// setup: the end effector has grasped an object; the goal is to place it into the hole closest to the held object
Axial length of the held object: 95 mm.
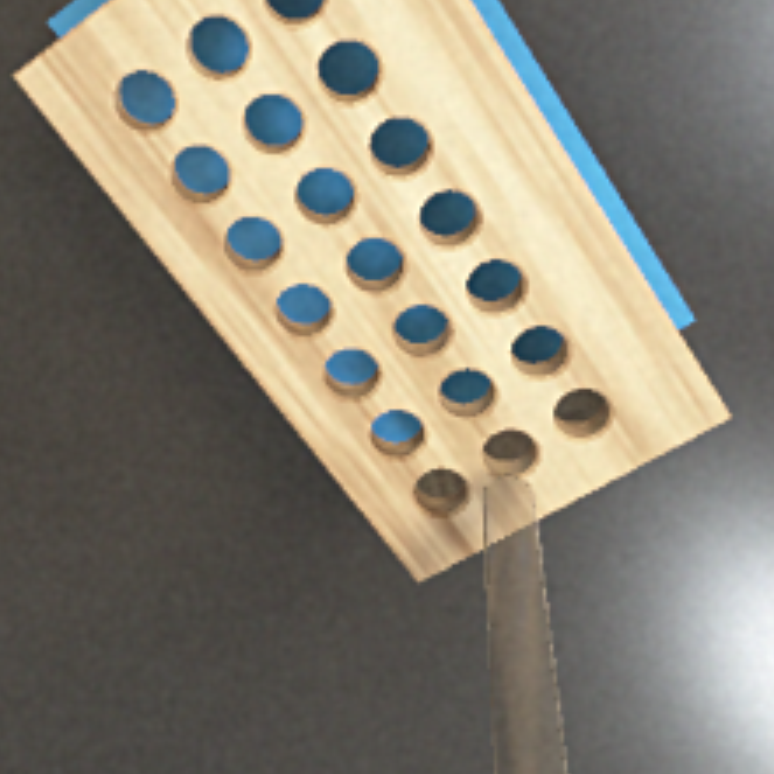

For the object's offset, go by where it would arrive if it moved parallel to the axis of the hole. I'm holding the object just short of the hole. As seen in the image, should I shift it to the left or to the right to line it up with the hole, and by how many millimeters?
To the right, 2 mm
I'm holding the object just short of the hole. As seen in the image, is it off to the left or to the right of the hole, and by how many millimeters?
To the left, 2 mm
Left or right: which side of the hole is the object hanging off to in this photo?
left
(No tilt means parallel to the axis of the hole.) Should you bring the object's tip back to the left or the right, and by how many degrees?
The left, 4°
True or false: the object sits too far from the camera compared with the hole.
True
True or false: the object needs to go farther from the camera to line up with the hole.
False
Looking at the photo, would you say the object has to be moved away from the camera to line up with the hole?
No
